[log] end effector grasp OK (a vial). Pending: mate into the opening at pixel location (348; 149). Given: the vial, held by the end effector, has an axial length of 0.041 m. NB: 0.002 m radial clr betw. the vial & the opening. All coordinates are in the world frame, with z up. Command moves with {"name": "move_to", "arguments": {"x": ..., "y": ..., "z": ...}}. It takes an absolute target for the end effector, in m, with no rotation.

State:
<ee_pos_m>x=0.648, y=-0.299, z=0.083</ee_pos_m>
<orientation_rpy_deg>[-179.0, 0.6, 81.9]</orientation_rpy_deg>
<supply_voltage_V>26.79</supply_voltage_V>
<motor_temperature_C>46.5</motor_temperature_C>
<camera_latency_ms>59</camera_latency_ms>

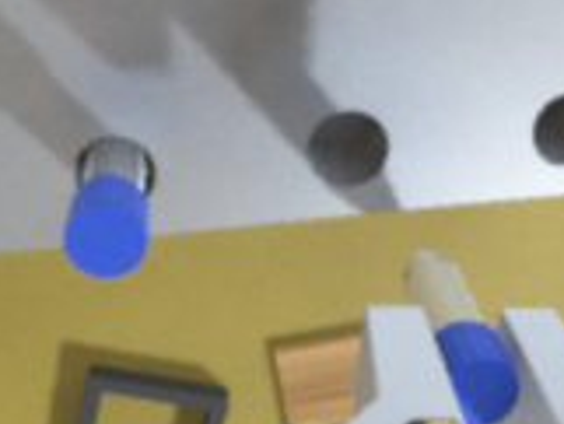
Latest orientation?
[-179.0, 0.6, 81.9]
